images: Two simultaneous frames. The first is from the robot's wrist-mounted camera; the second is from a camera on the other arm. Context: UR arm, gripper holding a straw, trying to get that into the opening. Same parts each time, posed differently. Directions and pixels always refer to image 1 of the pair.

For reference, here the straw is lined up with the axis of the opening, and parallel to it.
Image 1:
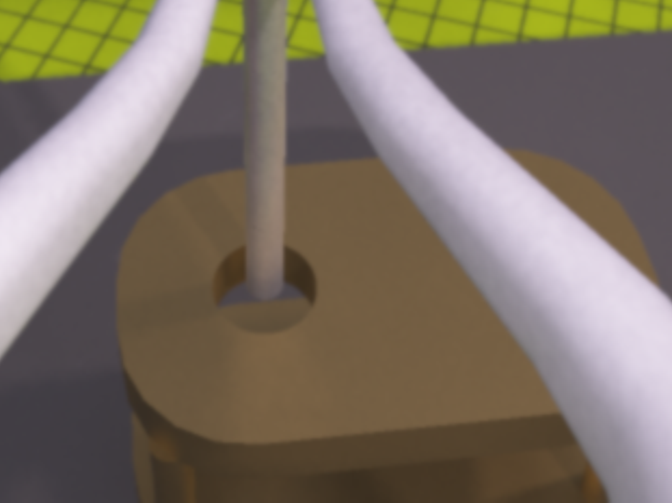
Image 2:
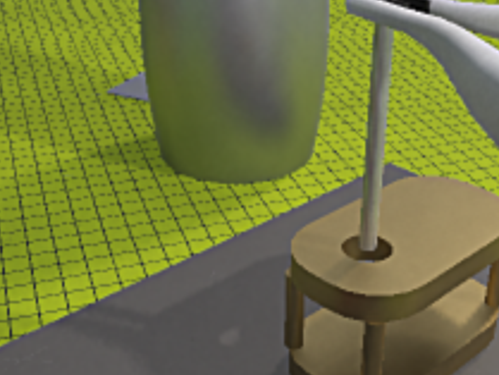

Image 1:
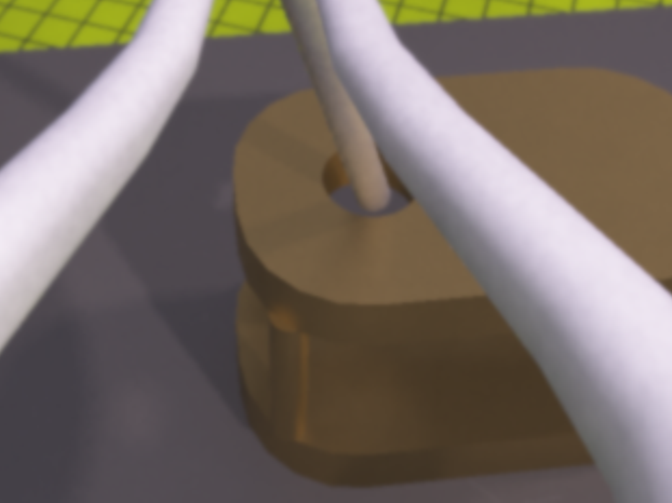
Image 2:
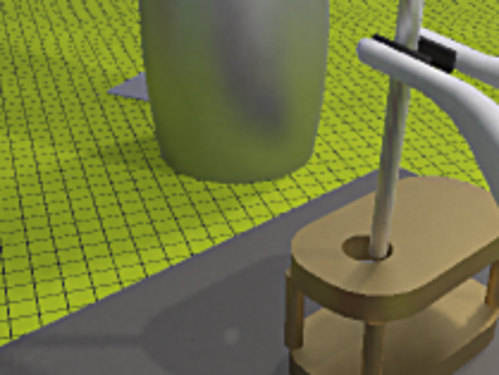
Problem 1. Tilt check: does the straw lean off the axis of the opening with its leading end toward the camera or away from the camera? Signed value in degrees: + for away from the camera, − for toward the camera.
17
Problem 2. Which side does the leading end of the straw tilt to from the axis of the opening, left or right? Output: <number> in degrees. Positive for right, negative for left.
11
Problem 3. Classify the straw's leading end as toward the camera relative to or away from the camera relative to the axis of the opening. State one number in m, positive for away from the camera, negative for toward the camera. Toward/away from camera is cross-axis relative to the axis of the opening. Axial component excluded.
-0.0036
